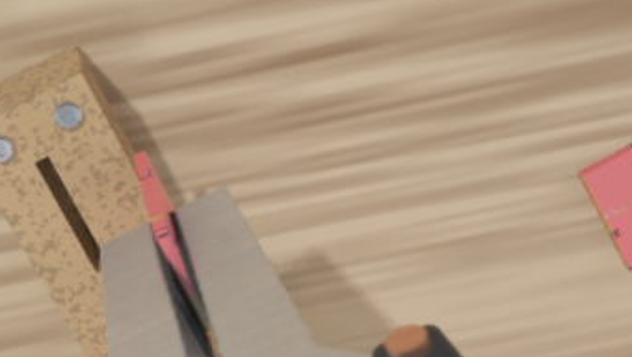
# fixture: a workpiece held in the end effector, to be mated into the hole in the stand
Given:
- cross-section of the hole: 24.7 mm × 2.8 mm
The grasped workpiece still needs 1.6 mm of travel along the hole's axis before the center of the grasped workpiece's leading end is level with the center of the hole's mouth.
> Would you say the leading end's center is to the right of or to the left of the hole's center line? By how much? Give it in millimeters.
16.9 mm right
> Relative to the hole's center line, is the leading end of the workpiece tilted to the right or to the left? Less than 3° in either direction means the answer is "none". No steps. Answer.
none
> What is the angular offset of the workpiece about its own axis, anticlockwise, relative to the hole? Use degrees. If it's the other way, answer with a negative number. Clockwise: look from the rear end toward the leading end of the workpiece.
0
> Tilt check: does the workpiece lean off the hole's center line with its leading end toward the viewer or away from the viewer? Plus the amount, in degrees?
0°
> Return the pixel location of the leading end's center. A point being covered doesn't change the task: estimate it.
(168, 208)
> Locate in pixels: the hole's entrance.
(73, 215)
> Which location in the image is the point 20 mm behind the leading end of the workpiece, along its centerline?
(184, 259)
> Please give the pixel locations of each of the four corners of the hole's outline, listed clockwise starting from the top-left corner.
(34, 162), (48, 155), (110, 267), (96, 273)
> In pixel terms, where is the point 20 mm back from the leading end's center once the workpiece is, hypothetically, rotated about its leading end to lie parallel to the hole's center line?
(184, 259)
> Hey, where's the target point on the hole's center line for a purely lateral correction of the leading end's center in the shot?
(73, 219)
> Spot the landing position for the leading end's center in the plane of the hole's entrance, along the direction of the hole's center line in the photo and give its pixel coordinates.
(167, 204)
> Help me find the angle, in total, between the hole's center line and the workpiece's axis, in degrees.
0
